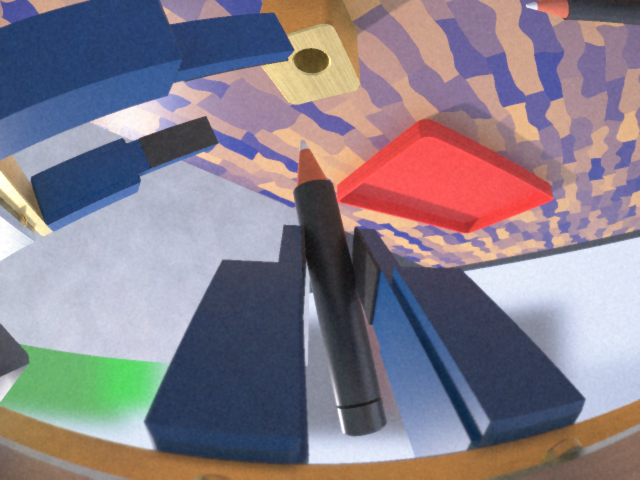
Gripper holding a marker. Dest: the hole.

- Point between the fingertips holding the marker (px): (327,247)
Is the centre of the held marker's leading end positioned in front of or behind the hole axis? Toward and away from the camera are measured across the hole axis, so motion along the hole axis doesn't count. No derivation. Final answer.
Behind
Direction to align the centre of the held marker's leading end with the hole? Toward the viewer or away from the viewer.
Toward
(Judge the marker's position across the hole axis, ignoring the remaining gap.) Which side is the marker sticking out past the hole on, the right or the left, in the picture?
left
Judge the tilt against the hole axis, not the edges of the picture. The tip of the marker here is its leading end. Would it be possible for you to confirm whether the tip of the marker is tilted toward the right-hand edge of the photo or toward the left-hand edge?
It is tilted toward the left-hand edge.
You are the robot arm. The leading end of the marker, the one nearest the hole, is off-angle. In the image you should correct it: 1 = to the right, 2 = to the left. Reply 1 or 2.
1
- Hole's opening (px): (311,62)
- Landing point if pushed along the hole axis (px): (306,67)
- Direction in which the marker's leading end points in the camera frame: [-0.20, -0.94, 0.29]
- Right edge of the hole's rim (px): (329,63)
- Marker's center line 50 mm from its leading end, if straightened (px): (296,278)
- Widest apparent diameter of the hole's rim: 36 px
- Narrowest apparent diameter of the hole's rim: 25 px
